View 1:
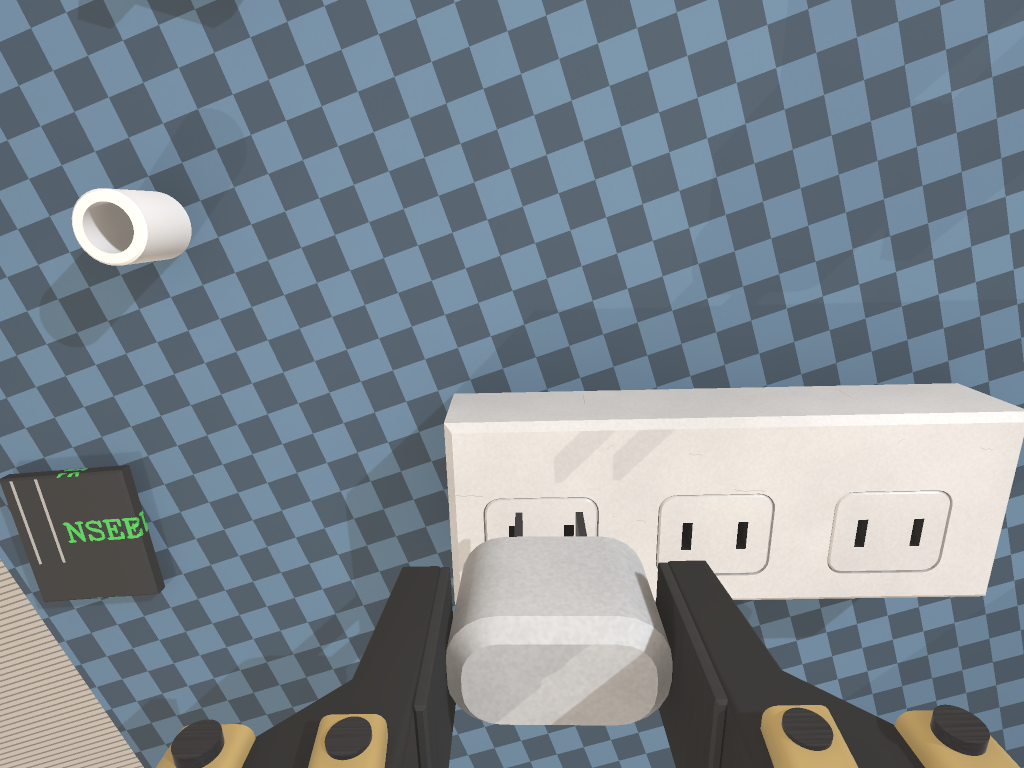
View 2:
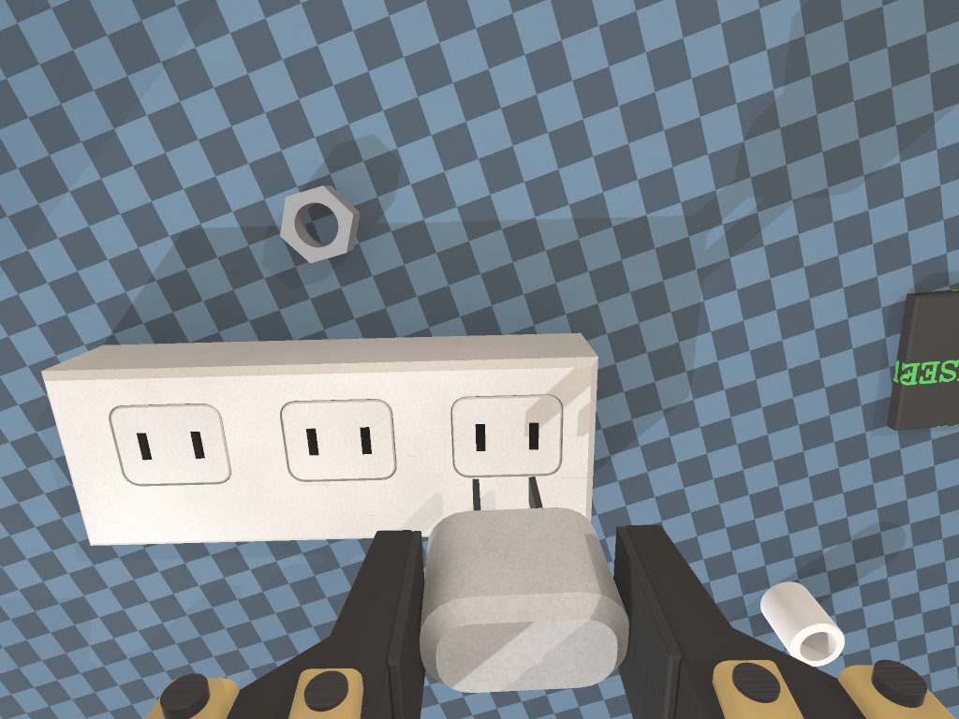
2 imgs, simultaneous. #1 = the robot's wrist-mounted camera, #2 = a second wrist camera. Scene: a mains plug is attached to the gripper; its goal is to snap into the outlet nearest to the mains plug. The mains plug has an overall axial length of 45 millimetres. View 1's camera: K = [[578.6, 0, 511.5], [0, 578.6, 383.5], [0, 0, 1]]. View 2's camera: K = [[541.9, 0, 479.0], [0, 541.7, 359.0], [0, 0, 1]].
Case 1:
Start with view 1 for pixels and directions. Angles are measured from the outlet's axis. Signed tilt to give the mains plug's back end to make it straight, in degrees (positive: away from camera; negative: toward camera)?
+2°

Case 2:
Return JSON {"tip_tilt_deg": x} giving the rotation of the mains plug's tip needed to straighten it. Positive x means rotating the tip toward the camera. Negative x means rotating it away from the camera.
{"tip_tilt_deg": 2}

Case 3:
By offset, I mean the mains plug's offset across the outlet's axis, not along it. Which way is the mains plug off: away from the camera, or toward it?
toward

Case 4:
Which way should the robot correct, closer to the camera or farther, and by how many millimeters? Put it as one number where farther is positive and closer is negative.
+8.7 mm

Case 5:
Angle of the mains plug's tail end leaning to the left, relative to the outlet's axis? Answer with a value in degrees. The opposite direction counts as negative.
+1

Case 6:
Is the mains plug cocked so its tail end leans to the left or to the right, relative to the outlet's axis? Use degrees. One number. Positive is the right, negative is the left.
-1

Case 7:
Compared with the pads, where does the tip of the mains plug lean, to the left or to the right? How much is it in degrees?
2 degrees right
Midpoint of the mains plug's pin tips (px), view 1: (549, 524)
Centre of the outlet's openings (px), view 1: (541, 539)
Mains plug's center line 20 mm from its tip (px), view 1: (552, 579)
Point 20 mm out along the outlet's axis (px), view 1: (545, 593)
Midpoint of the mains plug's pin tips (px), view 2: (503, 489)
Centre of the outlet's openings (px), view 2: (507, 437)
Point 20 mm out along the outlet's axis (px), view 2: (512, 480)
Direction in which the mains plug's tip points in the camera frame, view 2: [-0.03, -0.33, 0.94]
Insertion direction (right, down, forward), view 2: [-0.01, -0.30, 0.95]
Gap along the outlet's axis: 8.7 mm
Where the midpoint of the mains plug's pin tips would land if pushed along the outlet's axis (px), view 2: (501, 470)
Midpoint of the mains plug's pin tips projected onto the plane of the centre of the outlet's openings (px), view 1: (547, 505)
